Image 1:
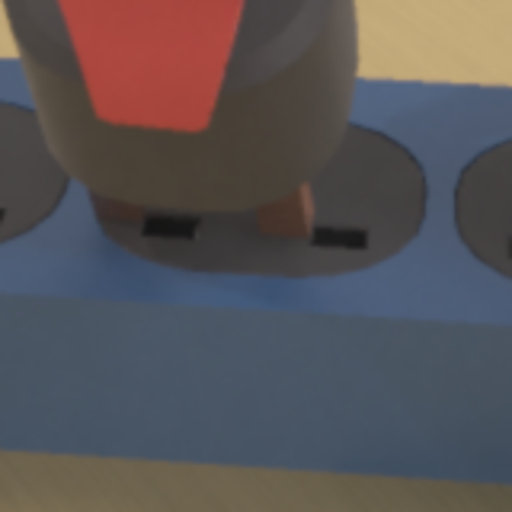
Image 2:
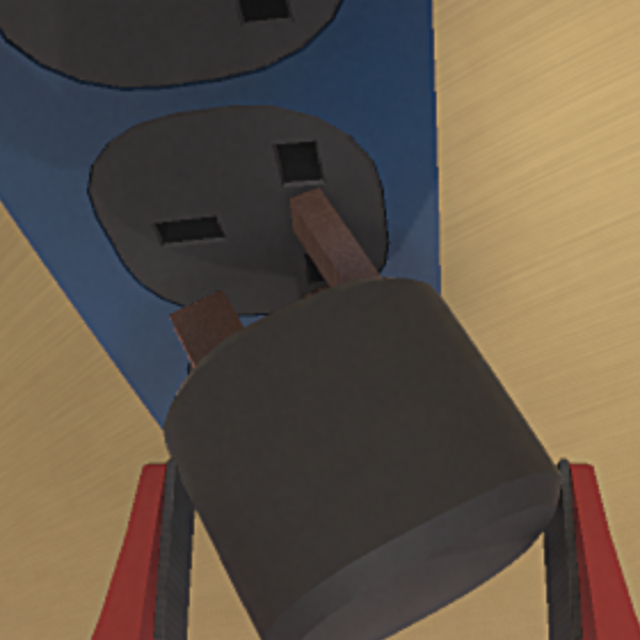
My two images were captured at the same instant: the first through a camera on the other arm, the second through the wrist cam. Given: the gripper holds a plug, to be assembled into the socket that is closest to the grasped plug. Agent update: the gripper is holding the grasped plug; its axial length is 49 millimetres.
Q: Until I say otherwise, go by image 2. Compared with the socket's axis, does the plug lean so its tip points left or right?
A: Left
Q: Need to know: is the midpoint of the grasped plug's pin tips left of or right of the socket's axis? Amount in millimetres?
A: 1.4 mm right
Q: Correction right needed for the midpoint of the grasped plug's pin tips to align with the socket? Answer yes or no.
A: No
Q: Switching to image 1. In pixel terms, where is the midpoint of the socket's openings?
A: (261, 190)
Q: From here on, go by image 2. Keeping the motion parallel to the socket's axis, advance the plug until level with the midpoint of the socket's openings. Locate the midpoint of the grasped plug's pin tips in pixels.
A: (250, 253)
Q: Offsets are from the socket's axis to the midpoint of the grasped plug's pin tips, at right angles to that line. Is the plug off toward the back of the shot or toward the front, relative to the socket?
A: Toward the back
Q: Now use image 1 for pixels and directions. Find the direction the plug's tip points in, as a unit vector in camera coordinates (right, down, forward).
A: [0.08, 0.63, 0.77]
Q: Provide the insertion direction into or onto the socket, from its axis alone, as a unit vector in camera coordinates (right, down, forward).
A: [-0.01, 0.92, 0.39]
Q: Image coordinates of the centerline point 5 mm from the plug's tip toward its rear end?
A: (212, 132)
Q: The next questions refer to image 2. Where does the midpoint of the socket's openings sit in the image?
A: (242, 226)
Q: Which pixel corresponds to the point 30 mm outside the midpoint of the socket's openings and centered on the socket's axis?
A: (223, 425)
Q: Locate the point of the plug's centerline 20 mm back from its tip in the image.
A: (312, 397)
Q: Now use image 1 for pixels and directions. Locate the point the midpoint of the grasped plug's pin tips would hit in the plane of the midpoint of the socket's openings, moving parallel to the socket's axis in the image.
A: (217, 187)
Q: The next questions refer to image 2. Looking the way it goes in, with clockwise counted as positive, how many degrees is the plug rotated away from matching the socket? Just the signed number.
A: +5
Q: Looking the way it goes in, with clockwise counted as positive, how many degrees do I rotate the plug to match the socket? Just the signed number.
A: -5
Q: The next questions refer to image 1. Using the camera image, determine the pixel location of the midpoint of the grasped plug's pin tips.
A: (217, 151)
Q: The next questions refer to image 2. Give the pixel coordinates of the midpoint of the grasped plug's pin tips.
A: (247, 284)
